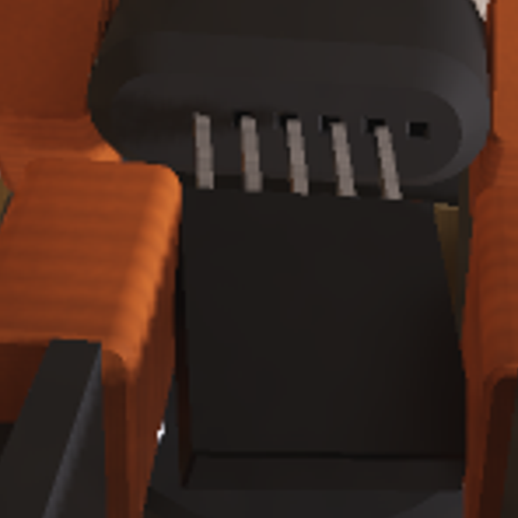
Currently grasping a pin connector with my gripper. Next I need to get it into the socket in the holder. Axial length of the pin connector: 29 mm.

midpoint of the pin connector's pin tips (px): (291,125)
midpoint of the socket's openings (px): (329,125)
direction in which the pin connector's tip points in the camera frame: [-0.12, -0.70, 0.70]
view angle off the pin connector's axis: 50 degrees
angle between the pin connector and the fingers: 19 degrees
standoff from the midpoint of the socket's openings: 4.7 mm
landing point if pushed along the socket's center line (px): (296,93)
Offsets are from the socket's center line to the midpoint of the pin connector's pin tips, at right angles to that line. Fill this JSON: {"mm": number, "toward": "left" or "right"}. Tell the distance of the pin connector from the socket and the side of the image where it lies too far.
{"mm": 2.9, "toward": "left"}
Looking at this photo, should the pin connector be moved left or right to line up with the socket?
It should be moved right.
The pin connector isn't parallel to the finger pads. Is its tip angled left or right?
left
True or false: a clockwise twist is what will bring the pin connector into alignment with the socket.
False
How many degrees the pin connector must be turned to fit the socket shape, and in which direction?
10° counterclockwise
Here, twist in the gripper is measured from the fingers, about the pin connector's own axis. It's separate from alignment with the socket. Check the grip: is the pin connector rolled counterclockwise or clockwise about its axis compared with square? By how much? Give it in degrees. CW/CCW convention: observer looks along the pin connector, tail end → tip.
12 degrees clockwise
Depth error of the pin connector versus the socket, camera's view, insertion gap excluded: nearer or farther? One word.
nearer
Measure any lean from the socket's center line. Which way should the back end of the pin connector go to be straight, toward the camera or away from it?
Toward the camera, by 16°.
